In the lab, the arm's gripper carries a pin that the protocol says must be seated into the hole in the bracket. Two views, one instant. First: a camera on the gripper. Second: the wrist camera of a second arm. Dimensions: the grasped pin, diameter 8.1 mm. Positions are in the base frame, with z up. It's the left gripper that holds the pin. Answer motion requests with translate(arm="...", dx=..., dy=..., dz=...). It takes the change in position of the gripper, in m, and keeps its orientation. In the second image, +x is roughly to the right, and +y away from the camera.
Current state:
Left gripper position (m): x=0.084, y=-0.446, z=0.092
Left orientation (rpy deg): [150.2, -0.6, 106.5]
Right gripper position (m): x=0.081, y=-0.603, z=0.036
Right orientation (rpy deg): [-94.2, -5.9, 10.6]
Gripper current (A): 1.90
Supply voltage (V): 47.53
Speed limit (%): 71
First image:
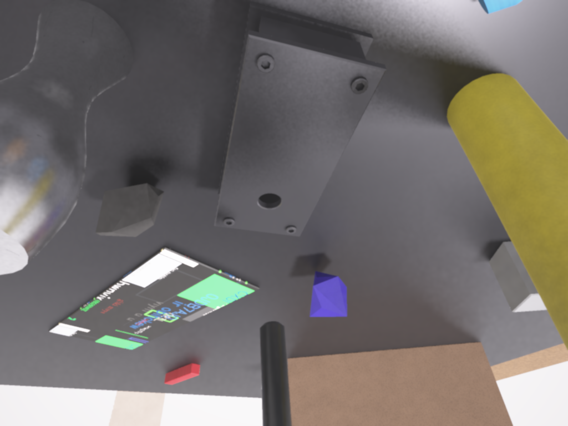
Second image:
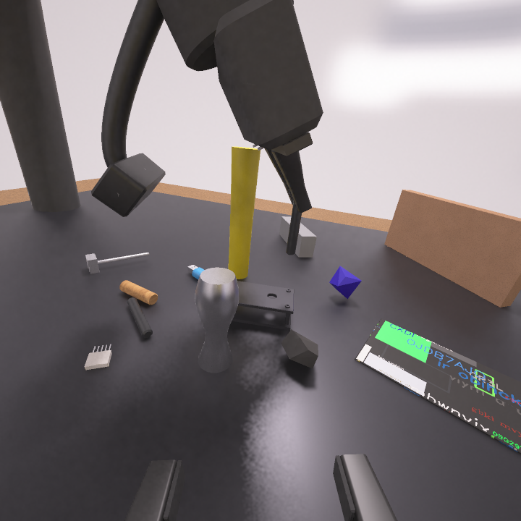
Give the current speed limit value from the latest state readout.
71%
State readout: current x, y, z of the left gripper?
x=0.084, y=-0.446, z=0.092
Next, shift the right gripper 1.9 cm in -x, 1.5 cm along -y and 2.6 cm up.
translate(arm="right", dx=-0.019, dy=-0.015, dz=0.026)
